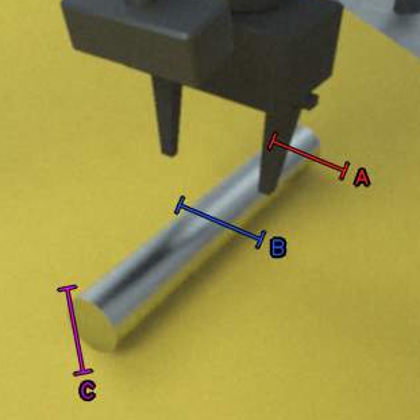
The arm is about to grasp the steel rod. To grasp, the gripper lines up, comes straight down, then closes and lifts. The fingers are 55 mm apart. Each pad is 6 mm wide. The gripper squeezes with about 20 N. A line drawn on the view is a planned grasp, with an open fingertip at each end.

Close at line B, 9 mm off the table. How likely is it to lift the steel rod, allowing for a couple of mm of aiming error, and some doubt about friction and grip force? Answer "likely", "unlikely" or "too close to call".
likely
